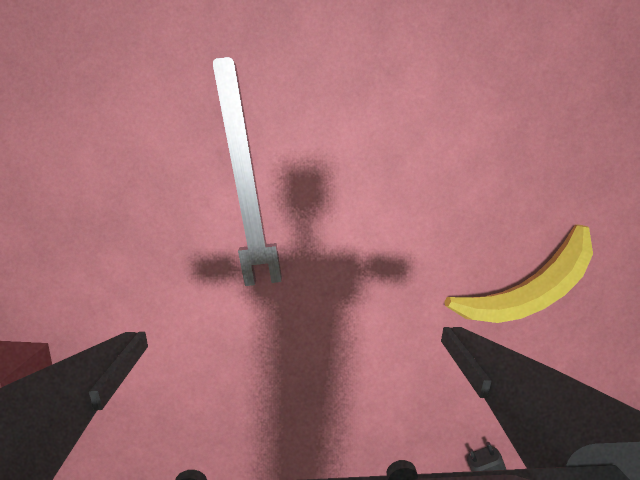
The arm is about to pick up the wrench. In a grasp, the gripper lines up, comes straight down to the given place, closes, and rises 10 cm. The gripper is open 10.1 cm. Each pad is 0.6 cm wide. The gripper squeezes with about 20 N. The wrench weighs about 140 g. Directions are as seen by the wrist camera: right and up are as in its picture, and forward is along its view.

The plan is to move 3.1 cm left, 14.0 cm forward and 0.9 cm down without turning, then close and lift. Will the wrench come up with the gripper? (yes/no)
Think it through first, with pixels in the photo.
Open fingertips: (208, 293) and (335, 292)
Their height above the table: 0.8 cm
Way in: clear.
Between the pads: nothing. They close 0.3 cm to the side of it.
Answer: no
